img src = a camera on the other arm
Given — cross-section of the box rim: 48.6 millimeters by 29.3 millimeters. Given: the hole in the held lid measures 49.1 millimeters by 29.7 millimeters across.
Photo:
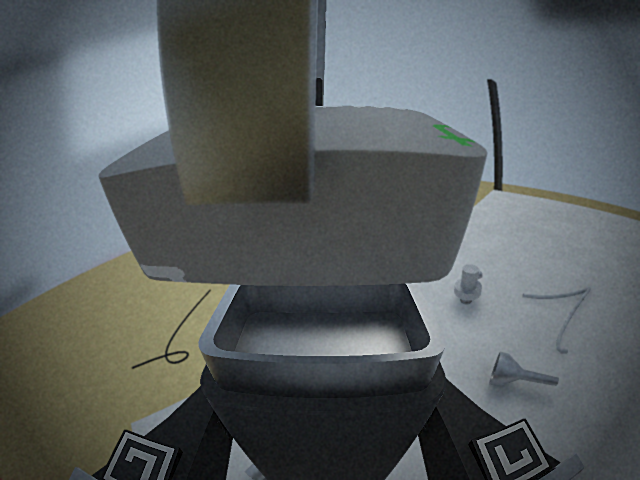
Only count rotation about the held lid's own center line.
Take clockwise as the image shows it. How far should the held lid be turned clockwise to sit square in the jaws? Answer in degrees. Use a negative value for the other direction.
0
